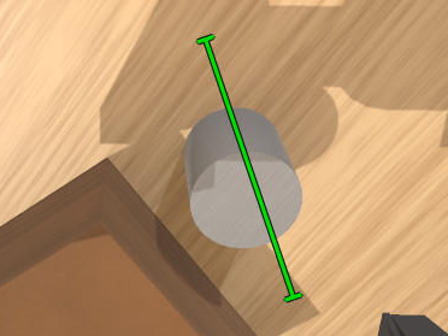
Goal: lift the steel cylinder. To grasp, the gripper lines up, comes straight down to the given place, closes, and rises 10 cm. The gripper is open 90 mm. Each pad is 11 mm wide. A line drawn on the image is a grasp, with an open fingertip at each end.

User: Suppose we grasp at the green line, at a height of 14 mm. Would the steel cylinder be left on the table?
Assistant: No.
